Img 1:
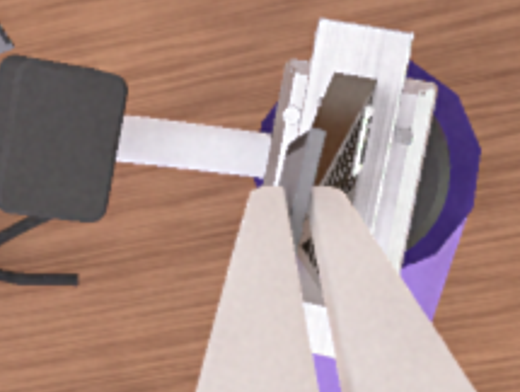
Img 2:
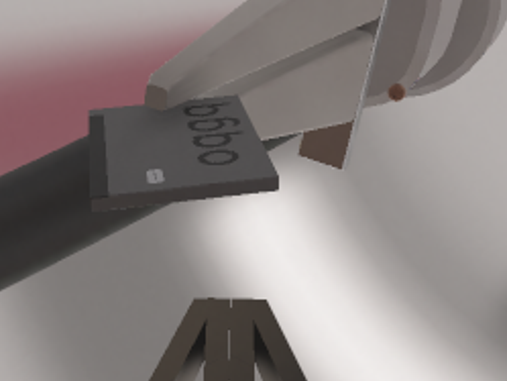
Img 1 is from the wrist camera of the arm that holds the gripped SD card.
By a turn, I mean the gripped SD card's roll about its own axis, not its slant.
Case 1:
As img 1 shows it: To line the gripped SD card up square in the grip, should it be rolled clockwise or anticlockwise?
anticlockwise
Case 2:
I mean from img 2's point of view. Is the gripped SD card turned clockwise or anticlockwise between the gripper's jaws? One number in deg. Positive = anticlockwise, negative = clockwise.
14
